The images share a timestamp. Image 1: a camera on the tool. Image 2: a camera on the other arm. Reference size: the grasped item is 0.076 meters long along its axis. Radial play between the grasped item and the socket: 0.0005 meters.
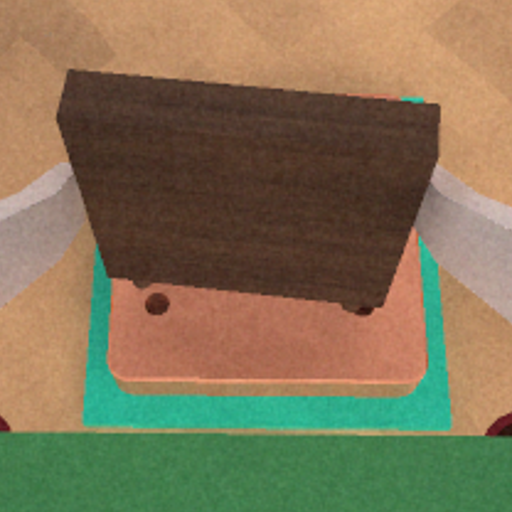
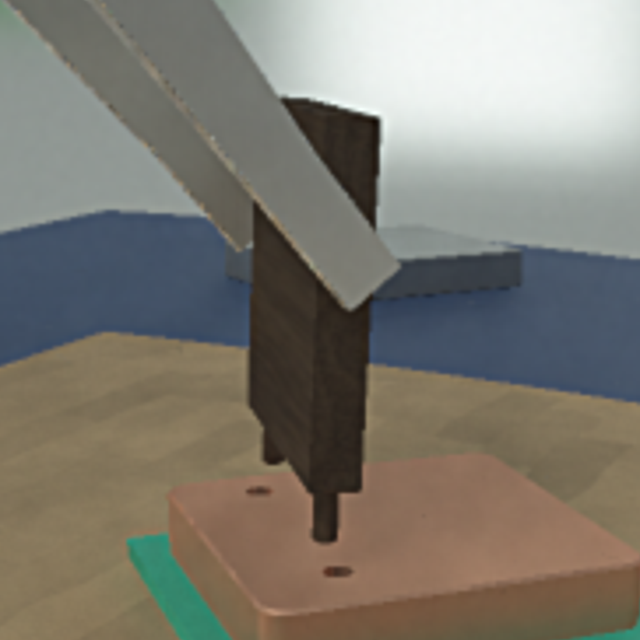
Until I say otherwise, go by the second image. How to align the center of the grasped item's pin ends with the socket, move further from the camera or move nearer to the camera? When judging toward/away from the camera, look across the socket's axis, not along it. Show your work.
The second image: lower end at (296, 498), socket at (296, 528)
The first image: lower end at (245, 292), socket at (259, 304)
Let g be the gap along the axis, d the offset away from the second image's camera, and s the offset to the right in the second image
s ≈ 0.2 mm
In the second image it looks 5.8 mm out along the axis: 0.94 g + 0.35 d = 5.8
In the first image it looks -3.3 mm across the axis (right is positive): -0.96 d + 0.27 s = -3.3
Solving: g = 4.9 mm, d = 3.5 mm
Answer: nearer
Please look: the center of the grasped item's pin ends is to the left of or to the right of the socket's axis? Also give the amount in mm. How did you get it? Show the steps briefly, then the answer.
Lower end at (296, 498), socket at (296, 528)
Gap along the axis ≈ 4.9 mm
Pushed straight in, it lands at (297, 522)
Its miss has a component of 1.1 px to the right
Scale that way ≈ 5.12 px/mm
Offset = 1.1 / 5.12 = 0.2 mm
Answer: right, 0.2 mm
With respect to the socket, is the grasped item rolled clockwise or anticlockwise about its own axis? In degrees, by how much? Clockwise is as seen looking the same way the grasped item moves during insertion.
clockwise, 6°
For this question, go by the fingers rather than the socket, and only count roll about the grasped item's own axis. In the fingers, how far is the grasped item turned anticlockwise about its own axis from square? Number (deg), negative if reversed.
-6
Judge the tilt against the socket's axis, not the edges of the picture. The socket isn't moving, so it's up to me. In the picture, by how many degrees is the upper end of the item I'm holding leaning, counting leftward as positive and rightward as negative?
-2°
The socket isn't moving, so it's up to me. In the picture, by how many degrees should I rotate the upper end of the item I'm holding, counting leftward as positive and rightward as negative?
2°
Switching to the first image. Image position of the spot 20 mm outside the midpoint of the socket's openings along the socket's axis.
(260, 274)
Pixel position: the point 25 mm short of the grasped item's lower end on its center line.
(246, 246)
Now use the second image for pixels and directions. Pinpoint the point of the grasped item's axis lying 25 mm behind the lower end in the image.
(301, 374)
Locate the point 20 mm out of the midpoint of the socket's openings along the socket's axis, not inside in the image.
(295, 430)
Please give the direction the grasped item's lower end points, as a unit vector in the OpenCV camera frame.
[-0.06, 0.91, 0.41]
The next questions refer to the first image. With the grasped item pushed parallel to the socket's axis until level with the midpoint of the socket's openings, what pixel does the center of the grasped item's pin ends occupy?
(245, 299)
